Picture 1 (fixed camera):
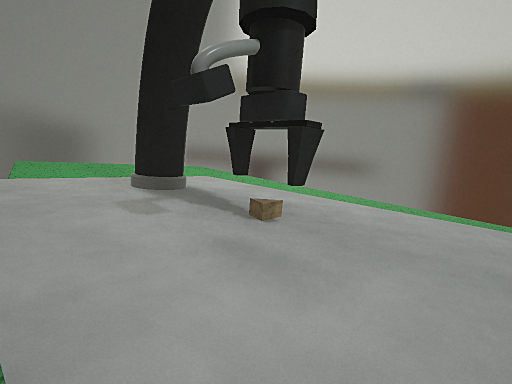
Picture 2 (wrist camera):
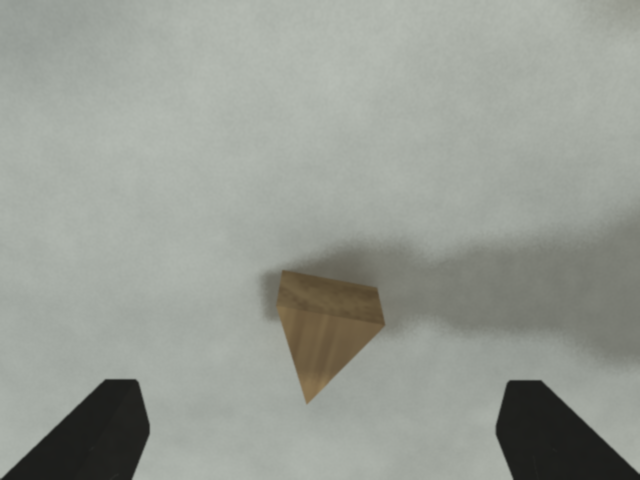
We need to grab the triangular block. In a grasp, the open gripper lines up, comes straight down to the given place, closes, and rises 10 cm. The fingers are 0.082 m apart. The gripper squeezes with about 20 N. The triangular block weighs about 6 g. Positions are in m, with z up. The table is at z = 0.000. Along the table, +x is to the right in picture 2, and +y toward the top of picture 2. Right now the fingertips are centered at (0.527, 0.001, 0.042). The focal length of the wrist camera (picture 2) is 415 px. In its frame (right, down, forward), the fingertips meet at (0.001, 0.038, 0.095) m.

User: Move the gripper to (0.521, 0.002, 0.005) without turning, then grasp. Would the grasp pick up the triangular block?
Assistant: Yes

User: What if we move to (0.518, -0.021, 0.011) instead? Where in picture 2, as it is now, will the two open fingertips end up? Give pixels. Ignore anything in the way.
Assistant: (165, 378) and (422, 378)
